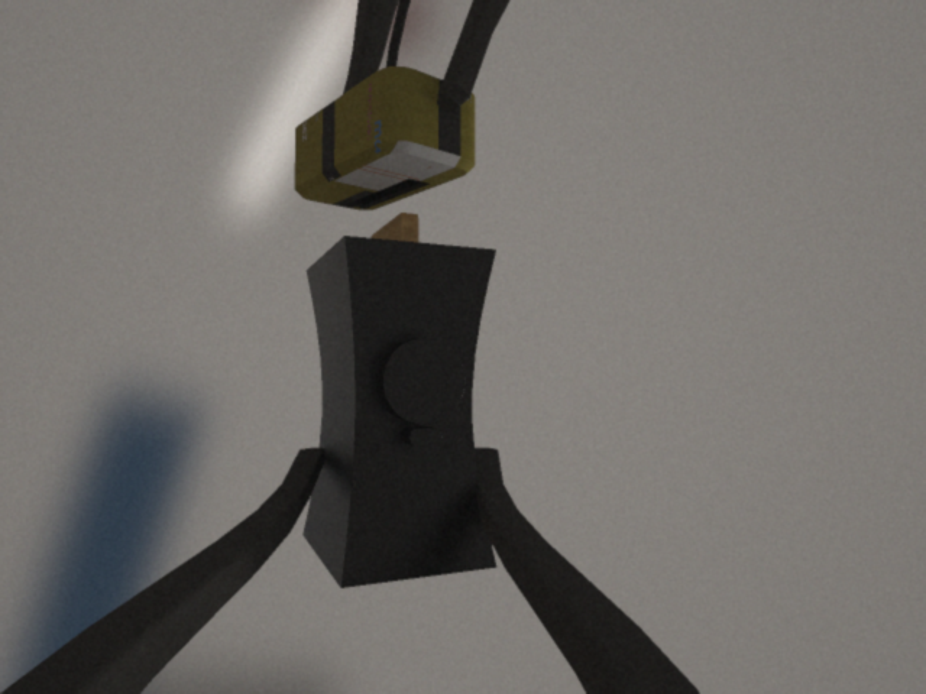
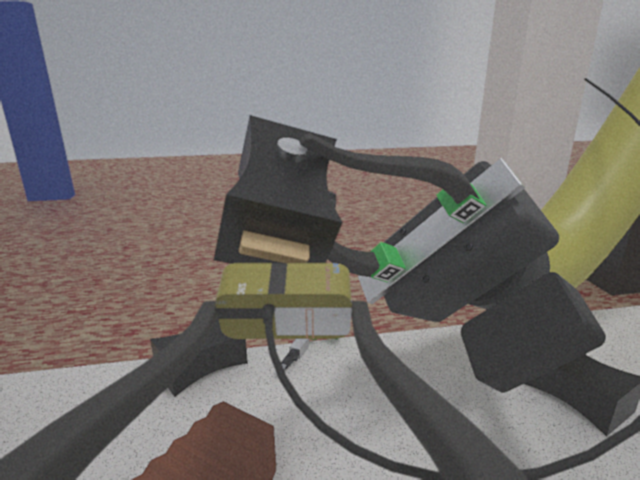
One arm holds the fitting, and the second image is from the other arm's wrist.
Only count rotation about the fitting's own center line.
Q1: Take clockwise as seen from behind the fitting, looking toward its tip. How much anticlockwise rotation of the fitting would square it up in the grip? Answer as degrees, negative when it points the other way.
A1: 22
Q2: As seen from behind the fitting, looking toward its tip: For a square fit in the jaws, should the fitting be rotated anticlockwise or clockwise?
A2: Anticlockwise
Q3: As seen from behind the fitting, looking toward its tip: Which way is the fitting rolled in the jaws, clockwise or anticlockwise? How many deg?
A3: Clockwise, 22°
